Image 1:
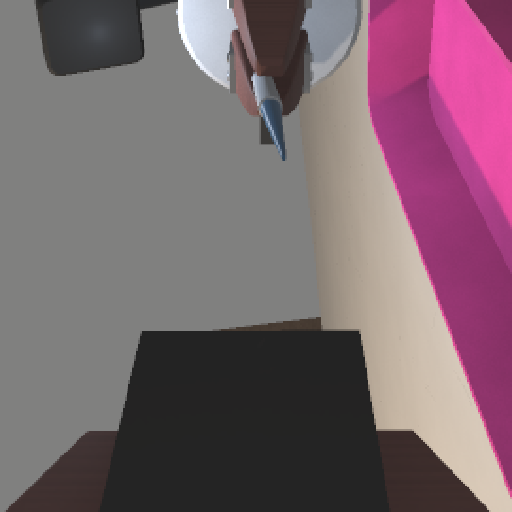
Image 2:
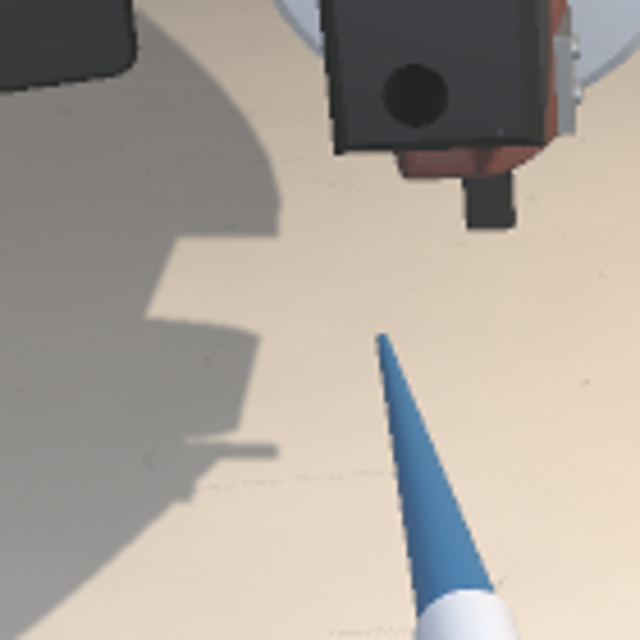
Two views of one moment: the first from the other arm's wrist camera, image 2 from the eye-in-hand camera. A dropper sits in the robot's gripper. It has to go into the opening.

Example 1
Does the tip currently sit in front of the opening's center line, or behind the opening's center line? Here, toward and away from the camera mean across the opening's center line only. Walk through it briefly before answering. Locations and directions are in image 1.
Image 1: tip at [283, 157], opening at [285, 392]
Image 2: tip at [382, 339], opening at [415, 95]
Let g be the gap along the axis, d the offset away from image 1's camera, and s the offset to the right in image 1
s ≈ 1.0 mm
In image 1 it looks 43.3 mm out along the axis: 0.71 g - 0.71 d + 0.01 s = 43.3
In image 2 it looks 2.9 mm across the axis (right is positive): 0.96 d + 0.29 s = 2.9
Solving: g = 63.7 mm, d = 2.7 mm
Answer: behind
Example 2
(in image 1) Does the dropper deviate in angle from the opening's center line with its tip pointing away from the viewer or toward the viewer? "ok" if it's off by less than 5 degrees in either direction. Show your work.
Tip at [283, 157]
50 mm back along its center line: [270, 107]
If it were straight, that would be at [280, 68]
The difference has a component of 37.0 px away from the viewer
At about 3.43 px/mm, that's 37.0 / 3.43 = 10.8 mm
Its back end leans asin(10.8 / 50) = 12° that way, so its tip points toward the viewer
Answer: toward
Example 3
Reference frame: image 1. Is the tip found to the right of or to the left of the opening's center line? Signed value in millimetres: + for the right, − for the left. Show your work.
Tip at [283, 157], opening at [285, 392]
Gap along the axis ≈ 63.8 mm
Pushed straight in, it lands at [294, 409]
Its miss has a component of 8.6 px to the right
Scale that way ≈ 8.31 px/mm
Offset = 8.6 / 8.31 = 1.0 mm
Answer: +1.0
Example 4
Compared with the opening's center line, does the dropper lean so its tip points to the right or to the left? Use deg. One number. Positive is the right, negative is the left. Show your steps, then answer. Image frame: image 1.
Tip at [283, 157]
50 mm back along its center line: [270, 107]
If it were straight, that would be at [280, 68]
The difference has a component of 11.4 px to the left
At about 3.72 px/mm, that's 11.4 / 3.72 = 3.1 mm
Its back end leans asin(3.1 / 50) = 4° that way, so its tip points to the right
Answer: +4
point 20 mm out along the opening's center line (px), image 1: [282, 285]
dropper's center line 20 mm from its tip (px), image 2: [409, 436]
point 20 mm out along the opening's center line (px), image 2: [399, 154]
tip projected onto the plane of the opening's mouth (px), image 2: [437, 103]
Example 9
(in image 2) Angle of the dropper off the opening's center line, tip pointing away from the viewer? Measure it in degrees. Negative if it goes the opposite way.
+7
